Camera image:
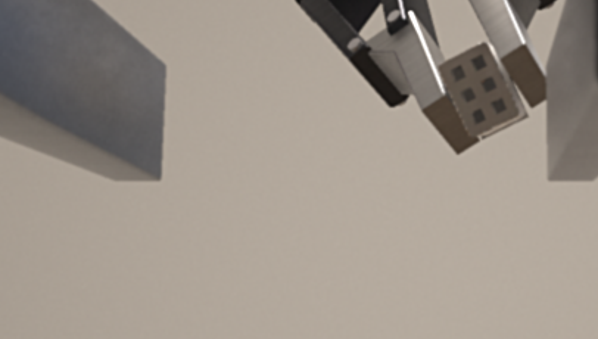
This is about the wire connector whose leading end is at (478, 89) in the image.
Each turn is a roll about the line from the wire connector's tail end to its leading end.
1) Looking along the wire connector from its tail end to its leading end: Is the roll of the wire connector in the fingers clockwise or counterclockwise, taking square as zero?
Counterclockwise

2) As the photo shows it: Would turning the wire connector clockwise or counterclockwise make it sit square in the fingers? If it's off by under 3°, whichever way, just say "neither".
Counterclockwise
